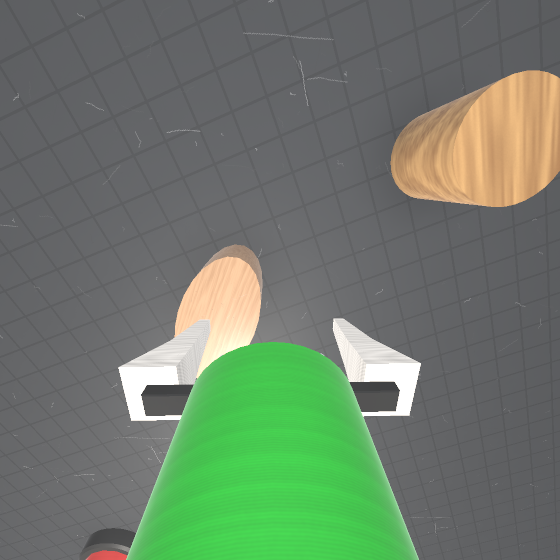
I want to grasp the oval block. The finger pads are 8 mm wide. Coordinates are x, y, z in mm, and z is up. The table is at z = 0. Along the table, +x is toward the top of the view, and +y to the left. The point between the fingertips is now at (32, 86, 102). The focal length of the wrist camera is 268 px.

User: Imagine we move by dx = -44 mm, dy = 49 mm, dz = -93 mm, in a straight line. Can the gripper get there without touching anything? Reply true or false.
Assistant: false

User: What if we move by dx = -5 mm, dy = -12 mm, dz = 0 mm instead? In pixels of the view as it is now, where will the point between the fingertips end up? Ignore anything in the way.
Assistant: (291, 330)

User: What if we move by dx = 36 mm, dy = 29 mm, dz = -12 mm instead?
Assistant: (223, 261)

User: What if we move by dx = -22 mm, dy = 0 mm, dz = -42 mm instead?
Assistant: (272, 321)

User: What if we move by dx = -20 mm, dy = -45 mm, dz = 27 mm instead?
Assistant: (356, 380)
